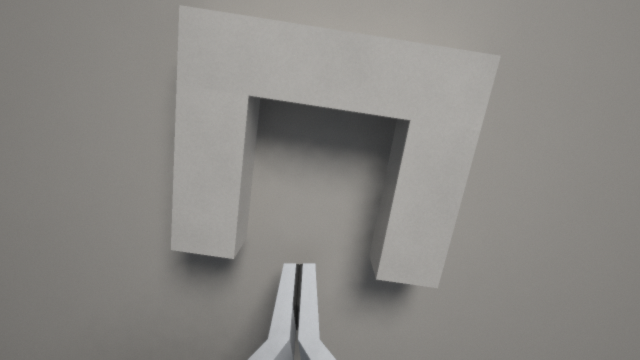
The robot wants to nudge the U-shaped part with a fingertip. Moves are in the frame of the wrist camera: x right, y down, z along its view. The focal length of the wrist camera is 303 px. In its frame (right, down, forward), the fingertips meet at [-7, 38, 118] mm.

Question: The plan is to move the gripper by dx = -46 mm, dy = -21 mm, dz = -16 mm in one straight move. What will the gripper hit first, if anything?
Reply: The U-shaped part

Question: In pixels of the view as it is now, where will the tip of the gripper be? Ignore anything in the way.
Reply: [160, 230]
